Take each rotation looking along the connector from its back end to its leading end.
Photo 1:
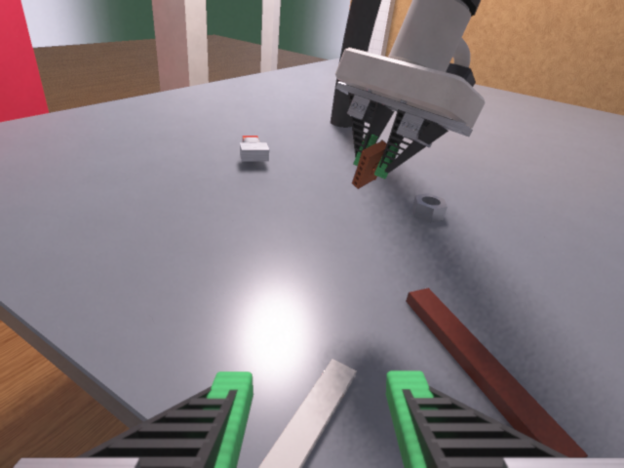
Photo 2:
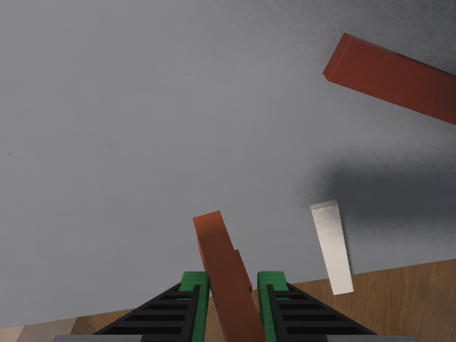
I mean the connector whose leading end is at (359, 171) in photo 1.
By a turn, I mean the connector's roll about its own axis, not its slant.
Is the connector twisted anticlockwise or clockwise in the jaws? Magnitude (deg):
19° anticlockwise
